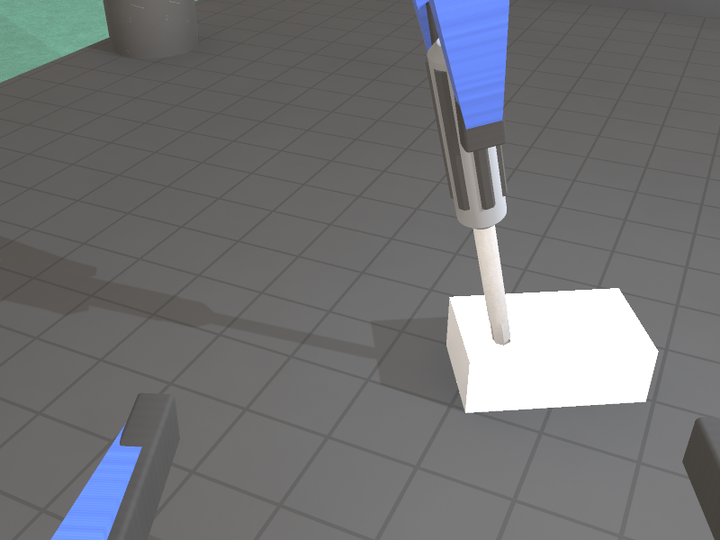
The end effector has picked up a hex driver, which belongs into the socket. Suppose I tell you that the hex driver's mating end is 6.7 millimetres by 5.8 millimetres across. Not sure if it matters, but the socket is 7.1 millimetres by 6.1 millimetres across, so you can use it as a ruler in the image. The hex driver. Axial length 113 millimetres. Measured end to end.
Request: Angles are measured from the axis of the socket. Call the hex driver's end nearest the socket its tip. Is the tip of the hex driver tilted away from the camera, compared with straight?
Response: Yes
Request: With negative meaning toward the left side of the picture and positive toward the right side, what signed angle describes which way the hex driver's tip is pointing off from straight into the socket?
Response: +10°
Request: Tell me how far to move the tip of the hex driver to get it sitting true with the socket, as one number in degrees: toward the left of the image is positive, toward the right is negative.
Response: 10°
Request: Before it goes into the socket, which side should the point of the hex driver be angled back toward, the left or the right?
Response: It should be angled back toward the left.
